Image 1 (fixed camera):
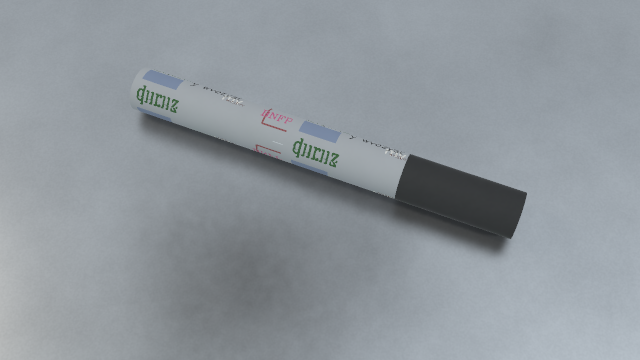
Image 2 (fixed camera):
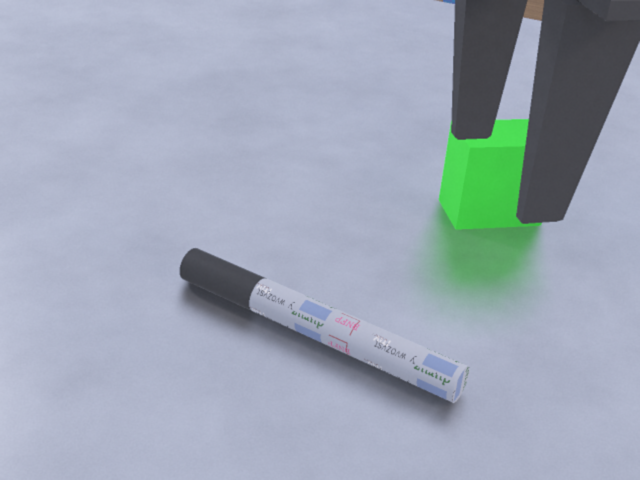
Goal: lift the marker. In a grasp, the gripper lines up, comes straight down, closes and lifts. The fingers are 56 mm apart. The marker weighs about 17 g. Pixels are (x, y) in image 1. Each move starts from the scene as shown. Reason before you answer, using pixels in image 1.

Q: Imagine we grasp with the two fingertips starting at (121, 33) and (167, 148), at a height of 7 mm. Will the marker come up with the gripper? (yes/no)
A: Way in: clear.
The fingers overlap it by 9 mm from their tips.
They meet a corner or a slope.
That's too steep for friction to hold.
Answer: no

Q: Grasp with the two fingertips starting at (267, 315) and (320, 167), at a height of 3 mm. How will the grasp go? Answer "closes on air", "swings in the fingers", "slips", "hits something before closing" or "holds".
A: Way in: a finger hits the marker at (339, 145).
Answer: hits something before closing

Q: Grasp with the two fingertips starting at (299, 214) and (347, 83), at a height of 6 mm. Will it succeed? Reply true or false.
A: Way in: clear.
The fingers overlap it by 10 mm from their tips.
Width at the pads: 16 mm
Once gripped, the pads press on it head-on.
Weight: about 17 g
Center of mass: (321, 149), 0 mm horizontally from the middle of where it's gripped
The pads can hold that.
Answer: true

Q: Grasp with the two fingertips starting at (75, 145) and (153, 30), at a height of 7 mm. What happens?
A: Way in: clear.
Between the pads: nothing. They close 3 mm to the side of it.
Answer: The fingers miss it, and close on air.

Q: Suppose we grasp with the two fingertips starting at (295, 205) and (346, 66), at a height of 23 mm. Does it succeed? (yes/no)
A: Way in: clear.
Between the pads: nothing. They close 7 mm short of it.
Answer: no

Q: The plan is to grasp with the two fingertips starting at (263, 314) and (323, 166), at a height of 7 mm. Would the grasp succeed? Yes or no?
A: Way in: a finger hits the marker at (343, 149).
Answer: No
